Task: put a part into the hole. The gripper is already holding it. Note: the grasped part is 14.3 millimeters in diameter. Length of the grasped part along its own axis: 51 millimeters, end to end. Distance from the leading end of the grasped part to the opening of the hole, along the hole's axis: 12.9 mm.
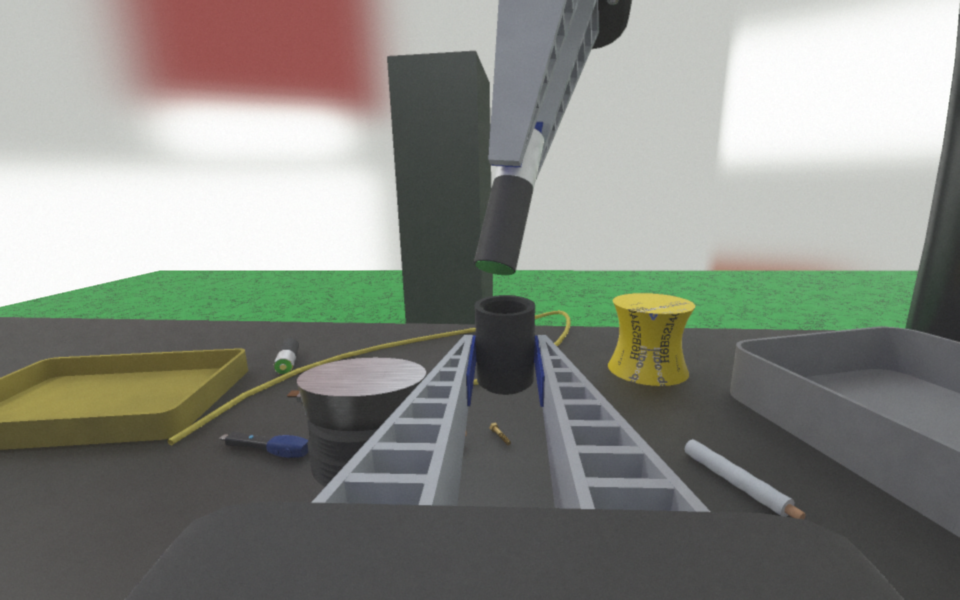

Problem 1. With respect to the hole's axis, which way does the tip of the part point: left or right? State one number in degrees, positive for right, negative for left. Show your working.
Tip at (494, 268)
30 mm back along its center line: (512, 187)
If it were straight, that would be at (493, 174)
The difference has a component of 20.1 px right
At about 3.06 px/mm, that's 20.1 / 3.06 = 6.6 mm
Its back end leans asin(6.6 / 30) = 13° that way, so its tip points left
Answer: -13

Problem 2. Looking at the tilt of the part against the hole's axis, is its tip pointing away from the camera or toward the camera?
toward
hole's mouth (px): (504, 304)
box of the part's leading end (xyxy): [473, 260, 515, 276]
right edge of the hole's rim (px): (526, 304)
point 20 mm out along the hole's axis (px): (504, 247)
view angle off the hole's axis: 70°
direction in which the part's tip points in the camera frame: [-0.22, 0.95, -0.22]
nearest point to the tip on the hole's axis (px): (504, 268)
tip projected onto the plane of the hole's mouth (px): (494, 305)
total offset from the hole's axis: 3.4 mm
